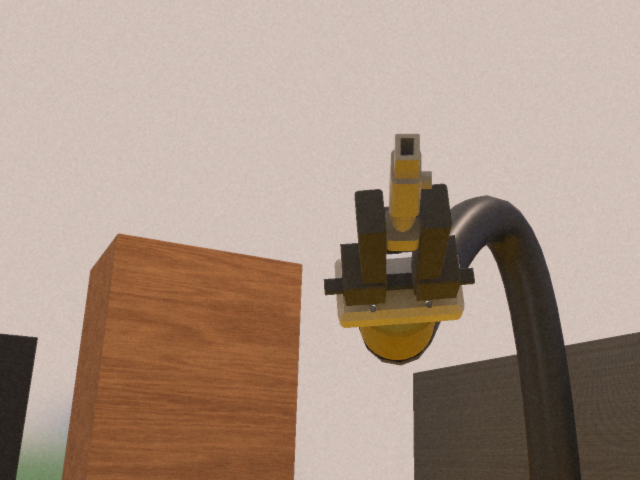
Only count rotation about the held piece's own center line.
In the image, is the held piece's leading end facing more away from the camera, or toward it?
toward
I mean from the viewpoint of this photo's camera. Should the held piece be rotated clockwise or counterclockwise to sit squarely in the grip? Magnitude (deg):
counterclockwise, 5°
